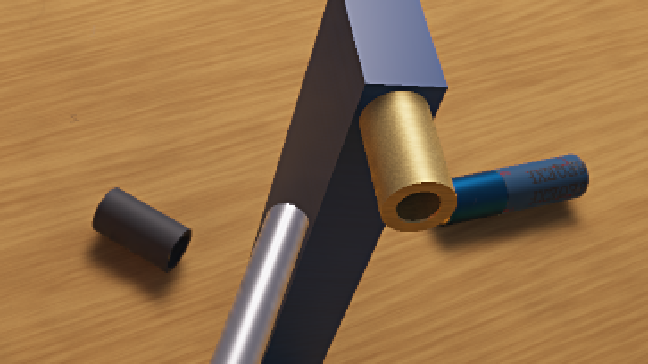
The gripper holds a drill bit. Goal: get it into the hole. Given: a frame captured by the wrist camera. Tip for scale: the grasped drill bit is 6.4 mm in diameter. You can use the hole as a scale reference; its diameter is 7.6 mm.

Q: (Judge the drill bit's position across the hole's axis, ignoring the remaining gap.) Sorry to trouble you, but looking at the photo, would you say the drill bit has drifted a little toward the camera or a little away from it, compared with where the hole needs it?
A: toward
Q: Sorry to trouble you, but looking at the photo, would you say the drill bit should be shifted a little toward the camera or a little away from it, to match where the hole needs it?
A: away
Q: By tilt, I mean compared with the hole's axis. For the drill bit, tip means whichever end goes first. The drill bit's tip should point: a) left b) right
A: a
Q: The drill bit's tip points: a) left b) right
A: b
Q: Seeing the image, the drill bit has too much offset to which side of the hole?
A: The left
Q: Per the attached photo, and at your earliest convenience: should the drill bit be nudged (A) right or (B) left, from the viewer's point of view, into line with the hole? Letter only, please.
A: A
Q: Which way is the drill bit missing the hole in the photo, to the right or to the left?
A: It's missing it to the left.
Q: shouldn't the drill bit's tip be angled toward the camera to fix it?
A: yes
